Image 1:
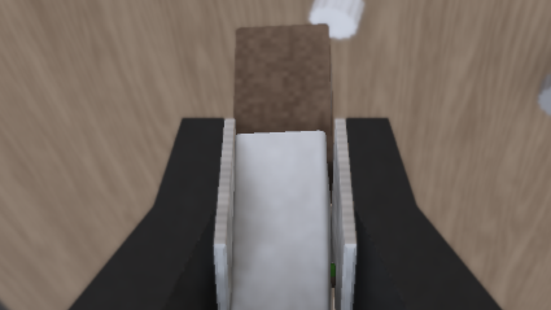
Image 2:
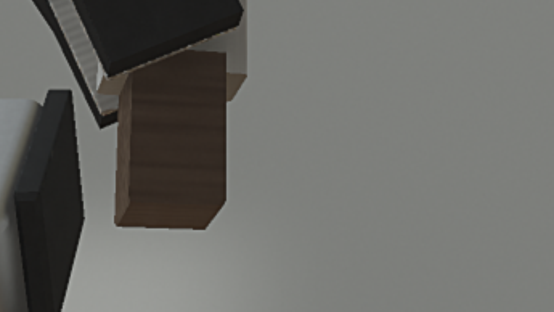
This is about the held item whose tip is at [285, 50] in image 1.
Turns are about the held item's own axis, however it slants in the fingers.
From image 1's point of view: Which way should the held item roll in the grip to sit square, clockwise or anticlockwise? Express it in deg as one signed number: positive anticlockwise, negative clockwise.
-5
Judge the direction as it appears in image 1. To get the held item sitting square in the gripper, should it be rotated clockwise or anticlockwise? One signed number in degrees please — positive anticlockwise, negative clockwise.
-5
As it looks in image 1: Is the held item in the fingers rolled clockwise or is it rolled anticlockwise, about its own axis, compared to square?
Anticlockwise
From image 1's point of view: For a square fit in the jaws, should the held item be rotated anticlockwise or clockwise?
Clockwise
